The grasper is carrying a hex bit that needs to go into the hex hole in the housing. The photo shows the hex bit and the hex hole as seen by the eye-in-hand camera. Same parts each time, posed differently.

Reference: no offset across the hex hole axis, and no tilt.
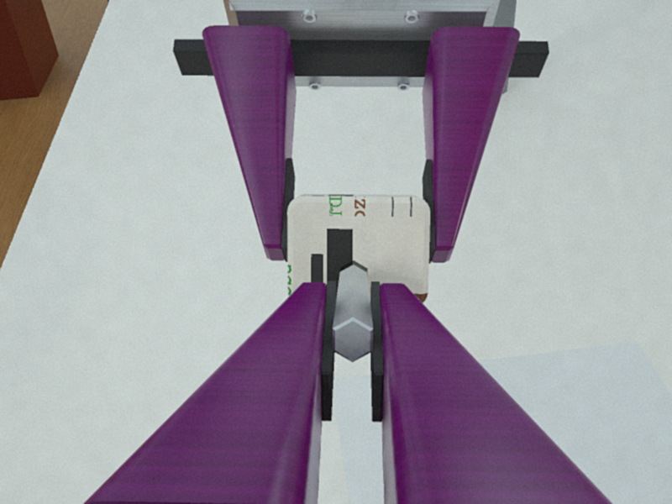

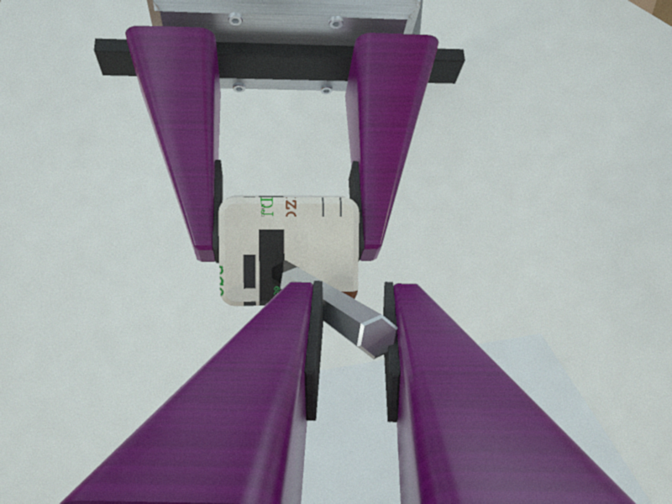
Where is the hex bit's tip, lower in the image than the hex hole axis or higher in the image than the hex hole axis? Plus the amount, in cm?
0.0 cm

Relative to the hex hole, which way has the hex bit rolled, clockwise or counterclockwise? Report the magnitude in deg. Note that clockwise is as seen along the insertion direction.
clockwise, 10°
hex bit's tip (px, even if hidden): (294, 281)

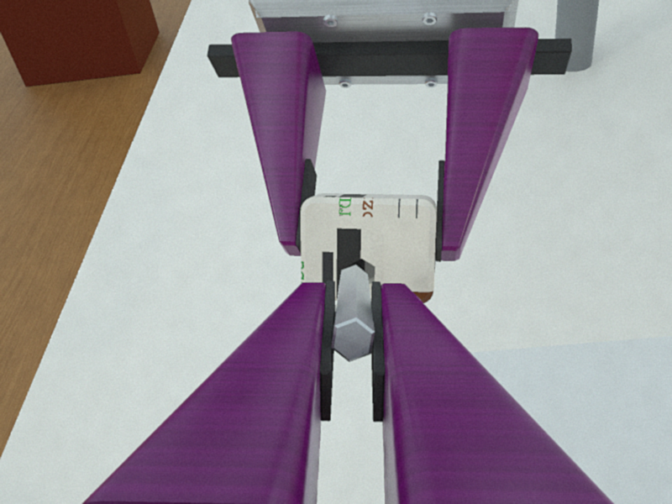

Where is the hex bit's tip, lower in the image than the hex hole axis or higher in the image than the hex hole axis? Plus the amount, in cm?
higher, 0.2 cm

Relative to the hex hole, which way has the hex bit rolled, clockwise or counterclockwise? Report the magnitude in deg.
clockwise, 9°
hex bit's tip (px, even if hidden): (353, 279)

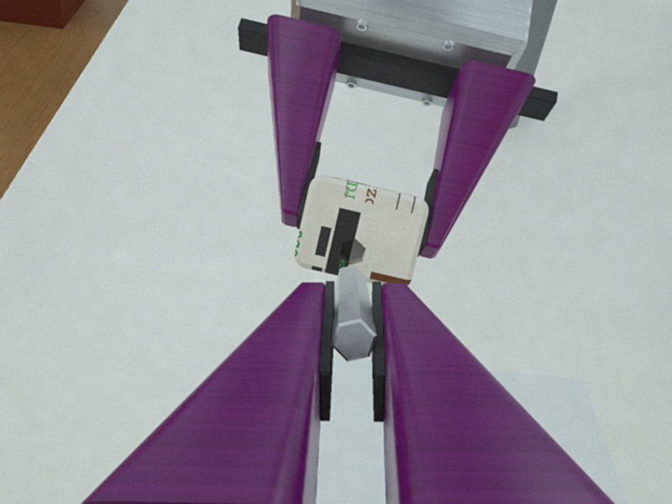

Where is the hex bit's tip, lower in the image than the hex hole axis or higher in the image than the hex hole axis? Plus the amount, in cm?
lower, 0.3 cm

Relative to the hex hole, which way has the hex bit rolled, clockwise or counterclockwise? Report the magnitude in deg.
clockwise, 4°
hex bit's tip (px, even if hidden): (350, 279)

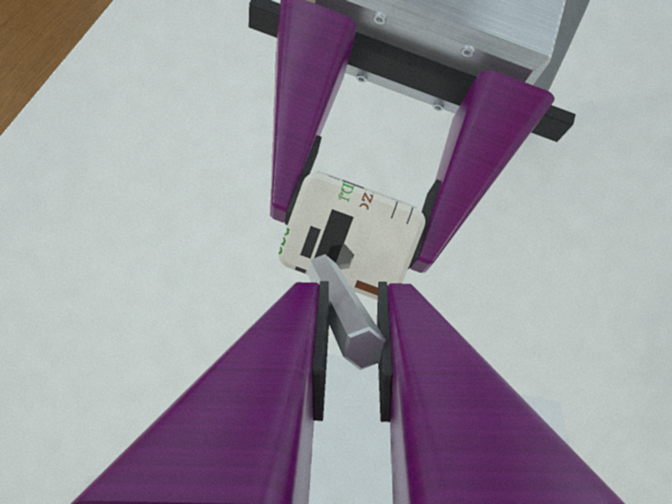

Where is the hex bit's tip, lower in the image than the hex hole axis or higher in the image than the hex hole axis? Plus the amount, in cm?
higher, 0.1 cm

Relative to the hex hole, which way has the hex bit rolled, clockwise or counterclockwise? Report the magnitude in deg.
counterclockwise, 9°
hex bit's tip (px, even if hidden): (321, 268)

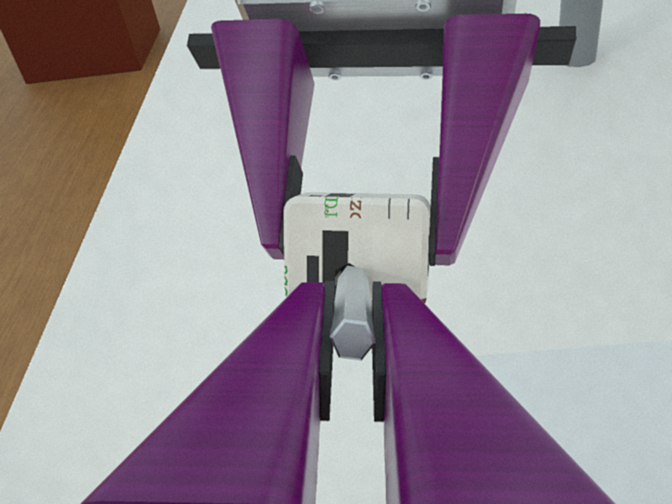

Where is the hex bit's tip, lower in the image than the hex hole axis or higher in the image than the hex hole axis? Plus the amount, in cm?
0.0 cm

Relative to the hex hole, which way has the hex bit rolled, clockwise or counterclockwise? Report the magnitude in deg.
counterclockwise, 23°
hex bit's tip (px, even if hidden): (353, 279)

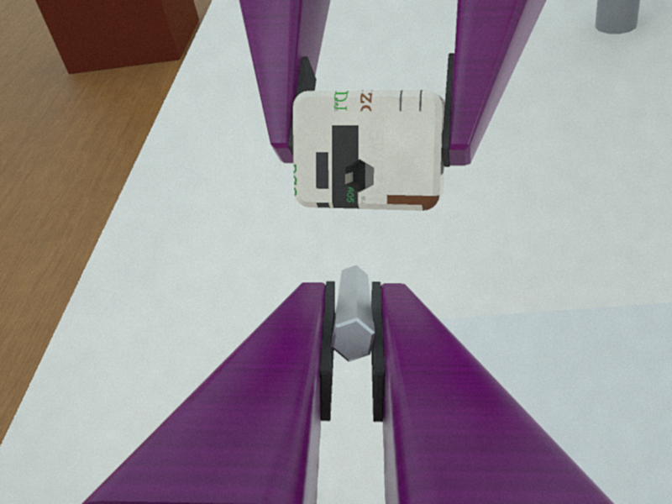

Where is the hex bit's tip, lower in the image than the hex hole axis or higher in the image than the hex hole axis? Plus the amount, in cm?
lower, 3.0 cm

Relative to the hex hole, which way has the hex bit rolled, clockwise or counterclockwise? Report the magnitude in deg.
clockwise, 10°
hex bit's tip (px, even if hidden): (353, 279)

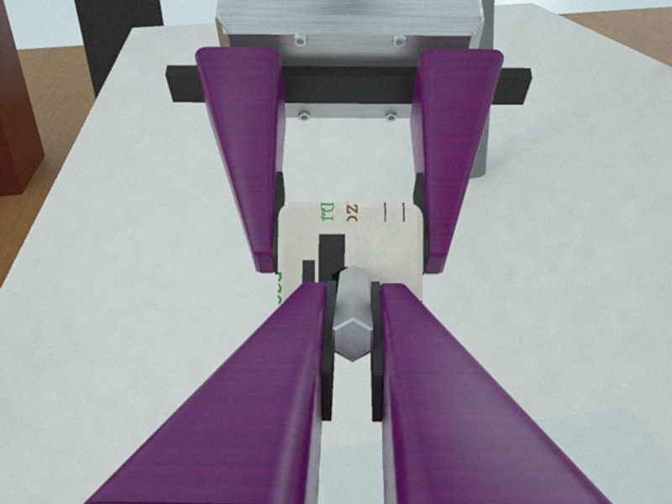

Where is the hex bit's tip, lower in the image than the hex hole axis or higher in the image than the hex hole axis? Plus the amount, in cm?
higher, 0.1 cm

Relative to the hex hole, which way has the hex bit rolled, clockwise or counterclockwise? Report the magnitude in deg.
0°
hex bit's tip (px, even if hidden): (353, 279)
